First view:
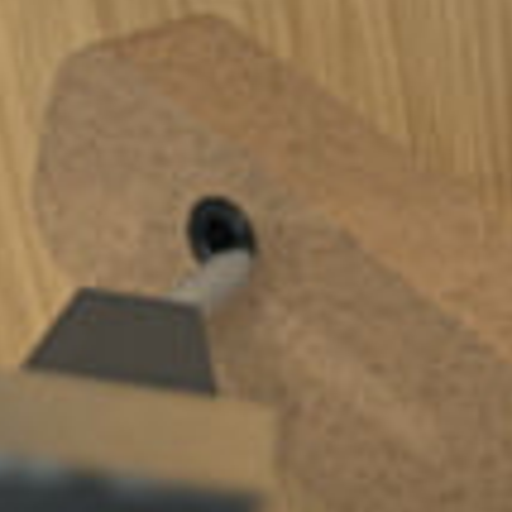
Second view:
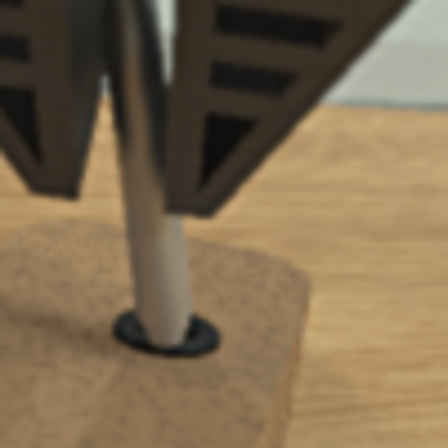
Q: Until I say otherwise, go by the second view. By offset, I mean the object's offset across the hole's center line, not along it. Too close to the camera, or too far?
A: Too close.
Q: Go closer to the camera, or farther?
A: Farther.
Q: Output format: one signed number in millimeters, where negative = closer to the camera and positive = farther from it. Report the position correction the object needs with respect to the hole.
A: 5.4
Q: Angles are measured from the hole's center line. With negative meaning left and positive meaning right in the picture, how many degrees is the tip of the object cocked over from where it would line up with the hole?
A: 13.2°
